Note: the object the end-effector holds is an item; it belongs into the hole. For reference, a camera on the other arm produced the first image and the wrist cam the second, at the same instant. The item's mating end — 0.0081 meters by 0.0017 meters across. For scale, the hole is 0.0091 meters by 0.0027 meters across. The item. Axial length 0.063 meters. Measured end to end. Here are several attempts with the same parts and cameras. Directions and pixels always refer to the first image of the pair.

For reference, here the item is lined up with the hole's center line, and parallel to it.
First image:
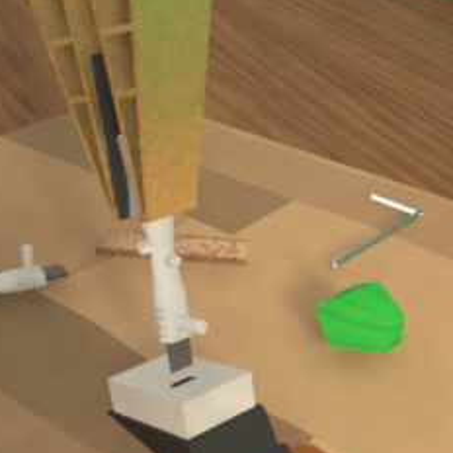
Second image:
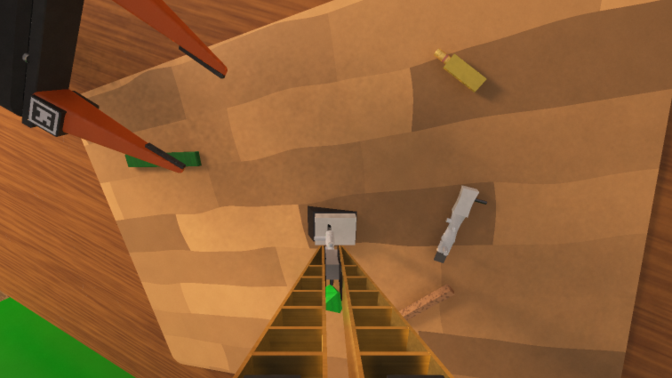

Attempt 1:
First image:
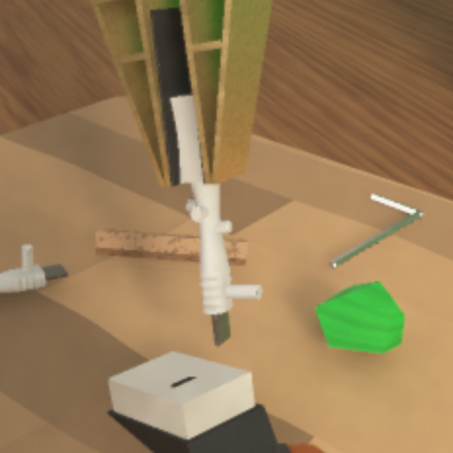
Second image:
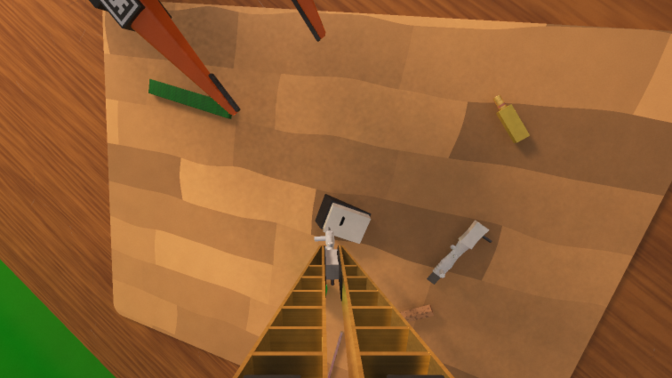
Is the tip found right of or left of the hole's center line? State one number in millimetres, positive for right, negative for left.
12.2

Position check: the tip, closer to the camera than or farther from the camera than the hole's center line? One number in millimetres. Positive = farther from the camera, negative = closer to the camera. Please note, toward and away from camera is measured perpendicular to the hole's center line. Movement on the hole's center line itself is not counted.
-2.1

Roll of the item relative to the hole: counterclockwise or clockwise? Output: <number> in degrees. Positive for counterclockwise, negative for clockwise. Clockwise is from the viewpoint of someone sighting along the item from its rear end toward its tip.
23

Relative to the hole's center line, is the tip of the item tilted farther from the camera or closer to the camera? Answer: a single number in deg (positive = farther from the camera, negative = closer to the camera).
-1
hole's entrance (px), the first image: [182, 381]
